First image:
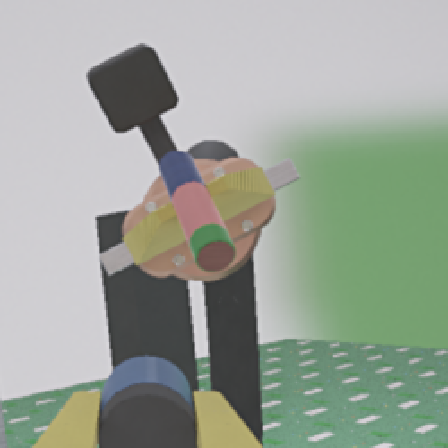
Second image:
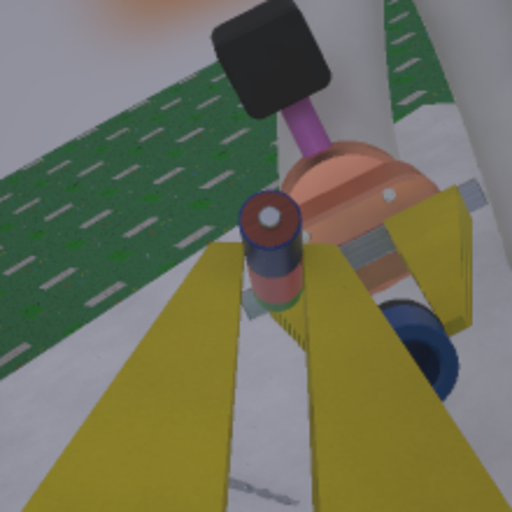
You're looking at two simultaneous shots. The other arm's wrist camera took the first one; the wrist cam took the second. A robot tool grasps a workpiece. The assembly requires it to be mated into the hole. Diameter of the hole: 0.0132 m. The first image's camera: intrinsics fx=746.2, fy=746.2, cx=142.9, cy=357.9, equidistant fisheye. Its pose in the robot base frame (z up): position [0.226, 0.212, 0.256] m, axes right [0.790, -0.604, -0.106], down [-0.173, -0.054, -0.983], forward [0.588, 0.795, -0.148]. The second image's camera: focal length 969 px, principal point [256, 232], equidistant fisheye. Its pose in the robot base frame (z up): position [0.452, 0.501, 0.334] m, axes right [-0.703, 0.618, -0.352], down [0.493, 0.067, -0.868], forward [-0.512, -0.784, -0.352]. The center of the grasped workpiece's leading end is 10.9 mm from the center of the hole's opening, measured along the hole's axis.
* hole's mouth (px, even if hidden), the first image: [146, 396]
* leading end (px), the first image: [216, 256]
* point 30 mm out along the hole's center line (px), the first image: [145, 354]
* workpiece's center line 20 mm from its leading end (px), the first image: [196, 211]
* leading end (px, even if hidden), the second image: [277, 287]
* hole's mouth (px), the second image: [411, 370]
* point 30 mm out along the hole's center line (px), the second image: [431, 416]
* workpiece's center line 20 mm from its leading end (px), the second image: [274, 260]
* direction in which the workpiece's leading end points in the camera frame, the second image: [0.05, 0.31, 0.95]
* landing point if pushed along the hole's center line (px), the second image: [277, 276]
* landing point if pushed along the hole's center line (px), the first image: [220, 267]

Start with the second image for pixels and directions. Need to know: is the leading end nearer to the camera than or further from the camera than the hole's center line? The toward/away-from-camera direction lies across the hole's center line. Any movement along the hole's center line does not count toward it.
nearer

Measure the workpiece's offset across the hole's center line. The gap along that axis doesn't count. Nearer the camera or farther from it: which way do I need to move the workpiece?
Farther from it.

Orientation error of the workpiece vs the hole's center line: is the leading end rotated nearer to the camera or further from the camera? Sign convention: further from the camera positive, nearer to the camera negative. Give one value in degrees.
27

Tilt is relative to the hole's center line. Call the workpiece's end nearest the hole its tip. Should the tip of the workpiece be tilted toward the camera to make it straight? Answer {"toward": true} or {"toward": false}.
{"toward": true}

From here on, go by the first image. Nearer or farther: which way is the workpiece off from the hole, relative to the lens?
Nearer

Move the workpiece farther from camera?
Yes
